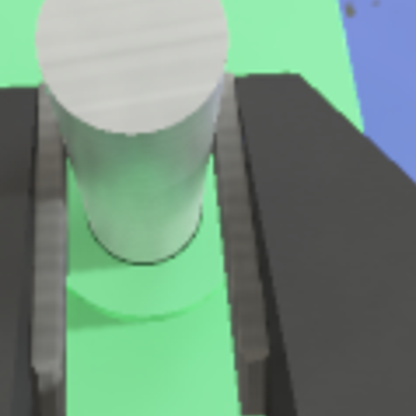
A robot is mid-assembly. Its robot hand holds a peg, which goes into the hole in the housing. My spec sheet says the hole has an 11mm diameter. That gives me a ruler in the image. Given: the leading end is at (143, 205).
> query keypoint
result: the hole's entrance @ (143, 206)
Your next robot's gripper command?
It's lined up and straight, so guide it straight in.
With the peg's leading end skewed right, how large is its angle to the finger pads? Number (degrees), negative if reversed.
0
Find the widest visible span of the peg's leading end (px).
114 px
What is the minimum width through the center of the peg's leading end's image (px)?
112 px
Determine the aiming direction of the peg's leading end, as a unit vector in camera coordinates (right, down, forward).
[-0.01, 0.22, 0.98]
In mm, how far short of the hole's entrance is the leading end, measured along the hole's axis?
Unclear when looking along the axis: roughly 0 to 14 mm. A side view would help.
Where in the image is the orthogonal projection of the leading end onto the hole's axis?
(143, 203)
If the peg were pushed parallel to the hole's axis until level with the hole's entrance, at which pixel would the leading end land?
(143, 208)
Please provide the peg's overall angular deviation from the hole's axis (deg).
0°
